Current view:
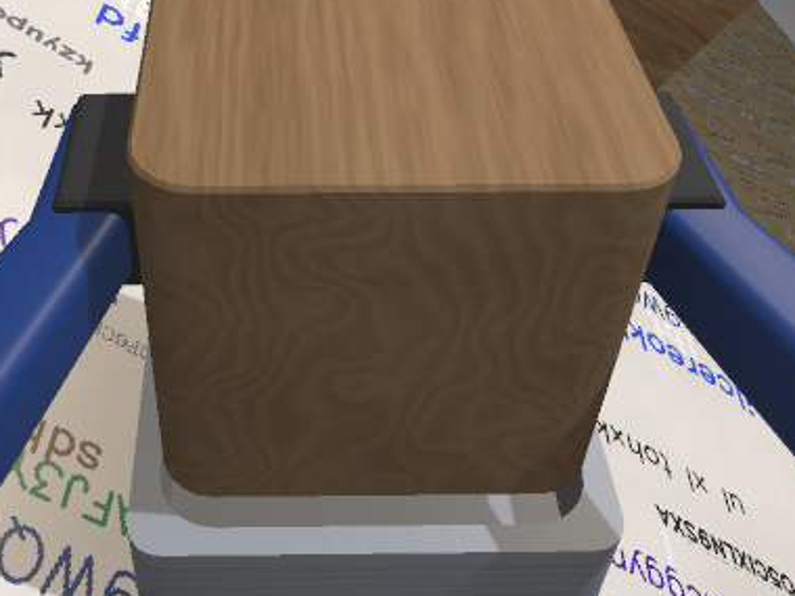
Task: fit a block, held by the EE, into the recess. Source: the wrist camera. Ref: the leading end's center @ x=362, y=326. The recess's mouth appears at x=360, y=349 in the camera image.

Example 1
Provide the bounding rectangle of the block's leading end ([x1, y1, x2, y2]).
[158, 197, 595, 500]
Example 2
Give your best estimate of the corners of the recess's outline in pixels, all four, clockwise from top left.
x=183, y=218, x=514, y=216, x=596, y=523, x=155, y=528
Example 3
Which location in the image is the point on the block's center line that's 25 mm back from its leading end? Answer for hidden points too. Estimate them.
x=371, y=212
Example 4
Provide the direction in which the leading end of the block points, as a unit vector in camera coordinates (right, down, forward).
[-0.01, 0.78, 0.62]
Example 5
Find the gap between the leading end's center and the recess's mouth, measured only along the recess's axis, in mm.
4.8
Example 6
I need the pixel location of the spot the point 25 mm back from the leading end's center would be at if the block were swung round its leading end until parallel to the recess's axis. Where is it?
x=371, y=212
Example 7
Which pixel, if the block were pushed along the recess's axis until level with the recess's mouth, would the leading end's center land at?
x=360, y=346
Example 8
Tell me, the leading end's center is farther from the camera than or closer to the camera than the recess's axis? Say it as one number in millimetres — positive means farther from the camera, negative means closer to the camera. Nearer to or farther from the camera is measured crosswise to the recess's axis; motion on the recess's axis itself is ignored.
0.6
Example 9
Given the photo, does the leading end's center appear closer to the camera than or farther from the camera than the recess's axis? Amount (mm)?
0.6 mm farther
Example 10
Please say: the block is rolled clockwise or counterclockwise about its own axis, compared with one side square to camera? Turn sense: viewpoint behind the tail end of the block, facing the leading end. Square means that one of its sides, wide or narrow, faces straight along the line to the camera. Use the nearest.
Counterclockwise
